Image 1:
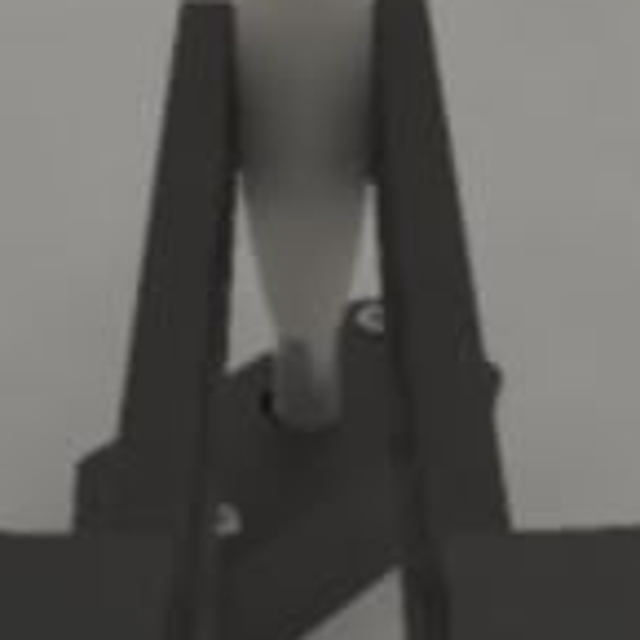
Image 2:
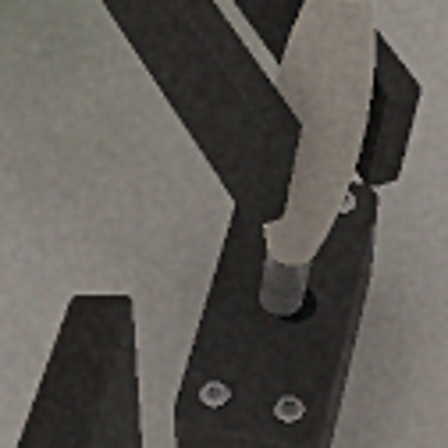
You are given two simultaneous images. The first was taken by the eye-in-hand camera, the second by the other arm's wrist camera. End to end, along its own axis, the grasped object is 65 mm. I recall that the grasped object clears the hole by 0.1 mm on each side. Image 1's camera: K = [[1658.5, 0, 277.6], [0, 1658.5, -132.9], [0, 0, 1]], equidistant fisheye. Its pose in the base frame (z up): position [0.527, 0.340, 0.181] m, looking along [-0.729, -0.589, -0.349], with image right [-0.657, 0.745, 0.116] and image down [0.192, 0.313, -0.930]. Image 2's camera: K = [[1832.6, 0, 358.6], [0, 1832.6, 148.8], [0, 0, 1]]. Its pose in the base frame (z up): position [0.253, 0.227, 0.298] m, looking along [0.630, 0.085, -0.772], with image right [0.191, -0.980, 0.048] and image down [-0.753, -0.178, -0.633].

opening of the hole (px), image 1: [291, 405]
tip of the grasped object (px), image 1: [306, 411]
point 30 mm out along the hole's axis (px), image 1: [327, 174]
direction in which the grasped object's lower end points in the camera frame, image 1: [0.01, 0.93, 0.36]
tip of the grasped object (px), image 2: [280, 299]
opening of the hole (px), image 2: [294, 303]
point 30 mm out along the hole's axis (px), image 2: [299, 182]
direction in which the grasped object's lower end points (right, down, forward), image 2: [-0.16, 0.68, 0.72]
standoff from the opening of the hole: 0.6 mm
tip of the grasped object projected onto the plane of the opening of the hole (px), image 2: [280, 301]
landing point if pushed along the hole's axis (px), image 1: [306, 415]

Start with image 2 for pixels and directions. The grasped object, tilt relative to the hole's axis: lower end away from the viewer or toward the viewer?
toward

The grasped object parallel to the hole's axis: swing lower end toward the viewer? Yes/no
no

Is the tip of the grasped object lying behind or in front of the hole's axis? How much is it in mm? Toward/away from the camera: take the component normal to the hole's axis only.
0.4 mm behind
